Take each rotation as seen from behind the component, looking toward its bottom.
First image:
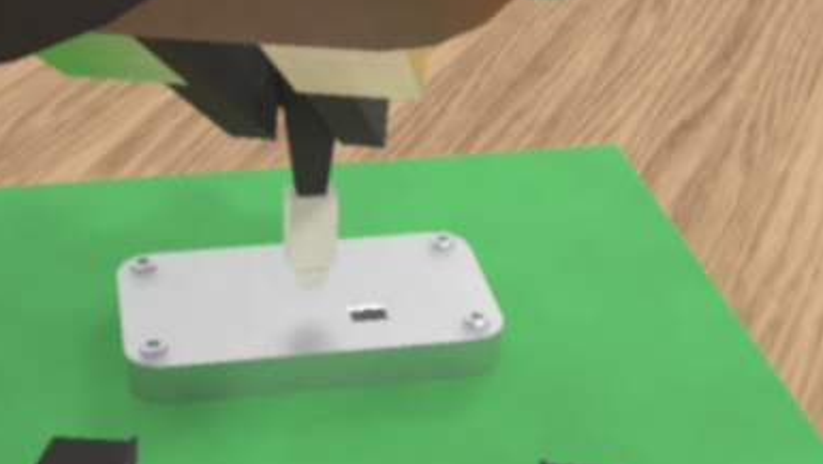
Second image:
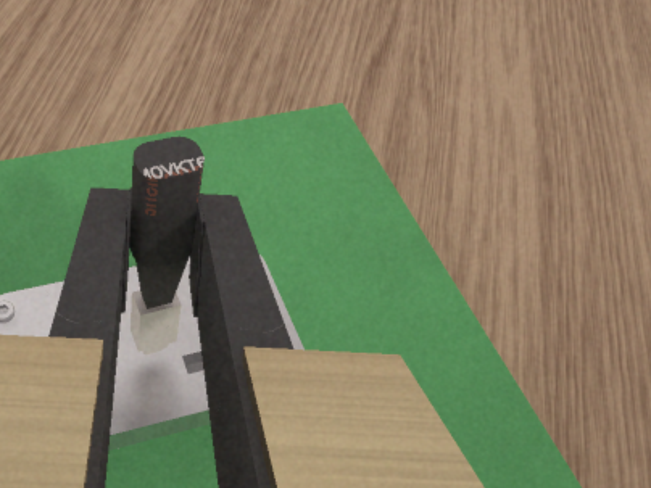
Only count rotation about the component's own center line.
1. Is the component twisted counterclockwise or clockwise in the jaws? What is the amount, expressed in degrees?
counterclockwise, 20°
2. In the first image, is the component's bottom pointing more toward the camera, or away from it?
away
